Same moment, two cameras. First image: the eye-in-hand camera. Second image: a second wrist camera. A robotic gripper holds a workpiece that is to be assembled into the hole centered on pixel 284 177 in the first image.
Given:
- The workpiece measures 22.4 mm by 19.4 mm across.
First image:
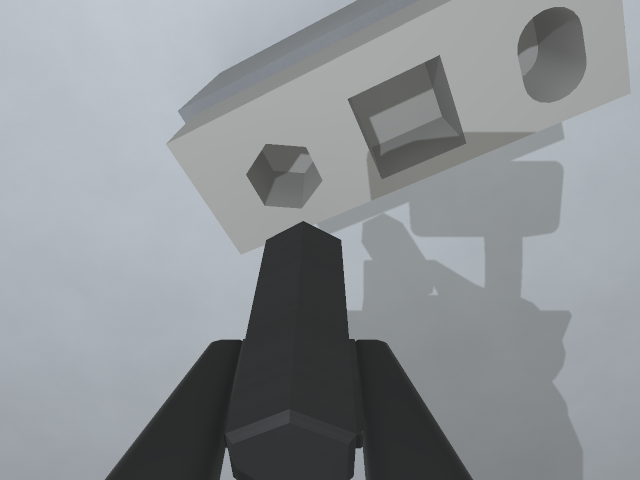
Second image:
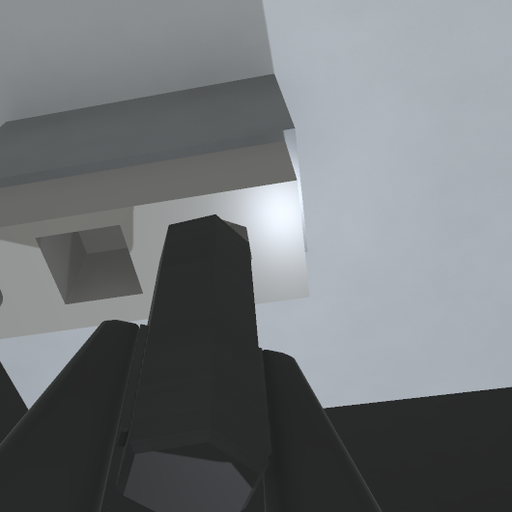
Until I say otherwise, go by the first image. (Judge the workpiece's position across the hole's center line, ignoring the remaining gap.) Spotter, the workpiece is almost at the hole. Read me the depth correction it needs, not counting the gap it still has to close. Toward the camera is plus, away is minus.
+12.1 mm
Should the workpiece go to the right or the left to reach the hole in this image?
The left
